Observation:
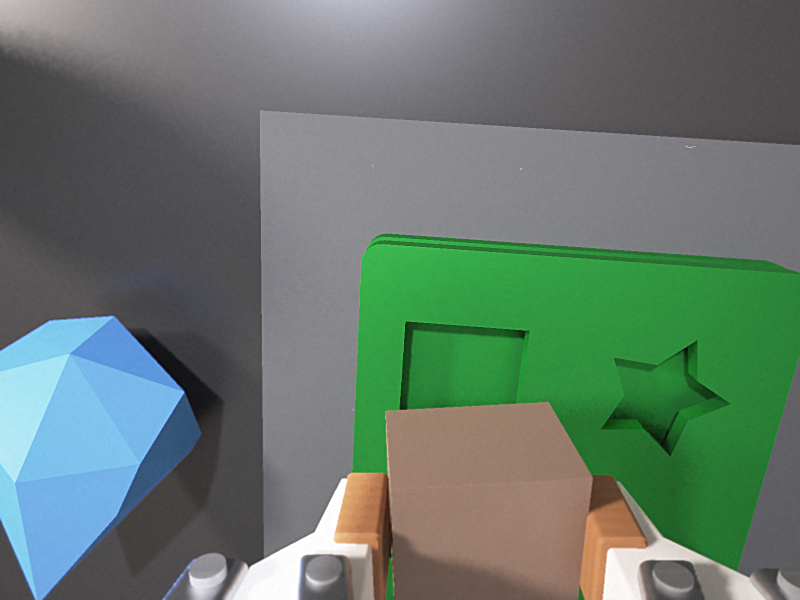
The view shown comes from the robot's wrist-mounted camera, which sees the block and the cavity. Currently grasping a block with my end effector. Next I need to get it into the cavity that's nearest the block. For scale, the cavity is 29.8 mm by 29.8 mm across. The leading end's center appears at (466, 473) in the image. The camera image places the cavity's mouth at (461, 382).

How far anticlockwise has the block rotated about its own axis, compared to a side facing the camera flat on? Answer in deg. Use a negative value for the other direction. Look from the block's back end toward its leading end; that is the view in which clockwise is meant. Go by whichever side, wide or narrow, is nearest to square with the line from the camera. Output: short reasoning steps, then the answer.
Across its leading end, its midline runs from (388, 478) to (543, 469)
Square to the camera, that would run from (390, 492) to (542, 454)
So it's rolled about 13° clockwise
=> -13

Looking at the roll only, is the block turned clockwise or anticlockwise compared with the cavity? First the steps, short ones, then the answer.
Across its leading end, its midline runs from (388, 478) to (543, 469)
Matched to the cavity, that would run from (388, 472) to (542, 474)
So it's rolled about 5° anticlockwise
=> anticlockwise

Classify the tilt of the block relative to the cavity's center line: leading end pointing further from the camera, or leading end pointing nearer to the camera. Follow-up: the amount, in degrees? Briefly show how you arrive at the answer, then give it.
If it were straight, the block would be seen about 34° from end-on
It's seen about 39° from end-on
Its back end leans 39 - 34 = 5° further from the camera, so its leading end points nearer to the camera
=> 5° nearer

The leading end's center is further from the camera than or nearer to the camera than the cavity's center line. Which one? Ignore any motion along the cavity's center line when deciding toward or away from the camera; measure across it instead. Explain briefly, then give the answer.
Leading end at (466, 473), cavity at (461, 382)
Gap along the axis ≈ 36.5 mm
Pushed straight in, it lands at (457, 388)
Its miss has a component of 4.9 px further from the camera
Scale that way ≈ 3.7 px/mm
Offset = 4.9 / 3.7 = 1.3 mm
=> further

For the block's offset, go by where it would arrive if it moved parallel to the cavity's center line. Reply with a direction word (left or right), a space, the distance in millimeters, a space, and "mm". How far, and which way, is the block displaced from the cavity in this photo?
left 1.2 mm

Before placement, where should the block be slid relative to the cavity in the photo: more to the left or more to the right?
It should be slid more to the right.
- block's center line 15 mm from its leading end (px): (481, 534)
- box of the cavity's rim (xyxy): [397, 321, 529, 440]
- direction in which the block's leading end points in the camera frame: [-0.06, -0.36, 0.93]
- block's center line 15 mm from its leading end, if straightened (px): (471, 528)
